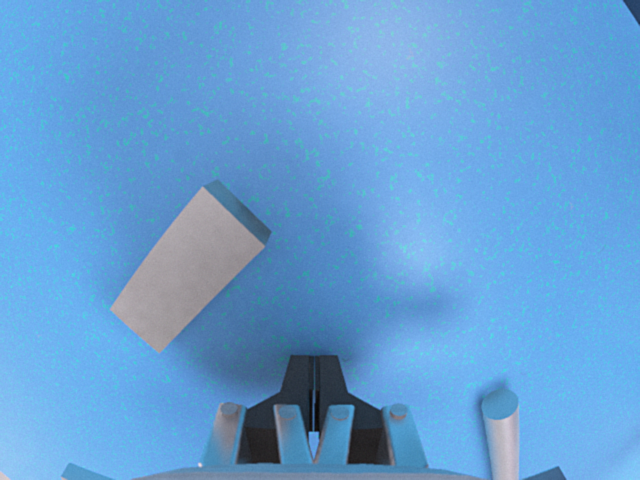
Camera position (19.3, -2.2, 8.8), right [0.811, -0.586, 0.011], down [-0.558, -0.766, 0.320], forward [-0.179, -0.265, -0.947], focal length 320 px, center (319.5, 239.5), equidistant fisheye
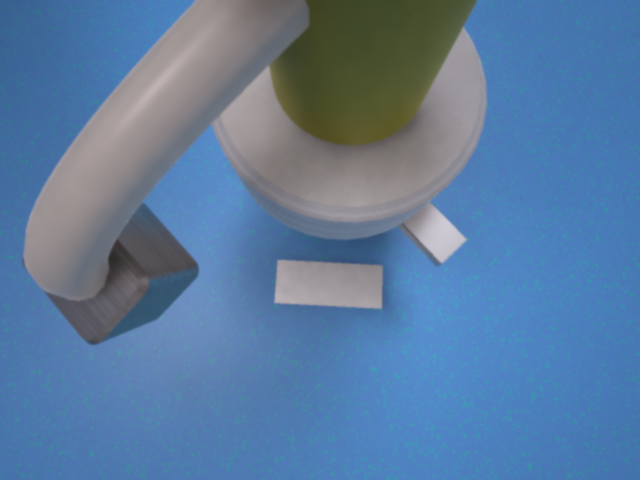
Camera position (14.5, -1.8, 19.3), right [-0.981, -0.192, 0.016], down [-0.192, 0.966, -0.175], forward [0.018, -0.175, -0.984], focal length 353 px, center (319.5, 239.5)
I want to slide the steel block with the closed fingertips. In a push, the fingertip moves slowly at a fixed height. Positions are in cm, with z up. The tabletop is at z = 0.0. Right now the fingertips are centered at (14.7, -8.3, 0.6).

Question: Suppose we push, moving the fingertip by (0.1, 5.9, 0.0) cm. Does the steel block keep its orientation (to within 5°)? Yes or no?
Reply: No
